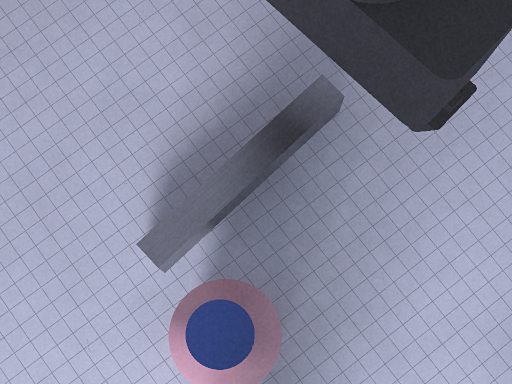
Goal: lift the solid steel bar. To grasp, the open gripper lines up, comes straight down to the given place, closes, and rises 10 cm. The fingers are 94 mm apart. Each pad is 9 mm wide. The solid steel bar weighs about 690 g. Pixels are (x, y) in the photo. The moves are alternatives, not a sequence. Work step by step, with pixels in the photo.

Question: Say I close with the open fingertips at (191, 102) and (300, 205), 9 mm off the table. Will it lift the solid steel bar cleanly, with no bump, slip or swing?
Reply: Way in: clear.
The fingers overlap it by 22 mm from their tips.
Width at the pads: 19 mm
Once gripped, the pads press on it head-on.
Weight: about 690 g
Center of mass: (242, 174), 12 mm horizontally from the middle of where it's gripped
The pads can hold that.
Answer: Yes.

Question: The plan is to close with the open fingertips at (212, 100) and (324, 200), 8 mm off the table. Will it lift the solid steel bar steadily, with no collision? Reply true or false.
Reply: Way in: clear.
The fingers overlap it by 23 mm from their tips.
Width at the pads: 18 mm
Once gripped, the pads press on it head-on.
Weight: about 690 g
Center of mass: (242, 174), 23 mm horizontally from the middle of where it's gripped
The pads can hold that.
Answer: true
